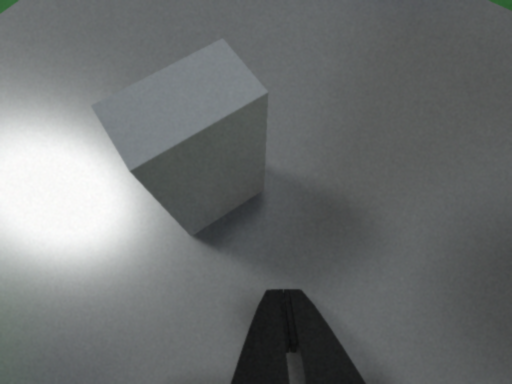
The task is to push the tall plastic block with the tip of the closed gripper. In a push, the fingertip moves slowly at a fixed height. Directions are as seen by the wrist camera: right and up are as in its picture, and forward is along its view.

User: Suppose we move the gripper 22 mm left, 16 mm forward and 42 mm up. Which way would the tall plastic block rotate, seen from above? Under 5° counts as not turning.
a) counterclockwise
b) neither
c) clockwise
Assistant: a
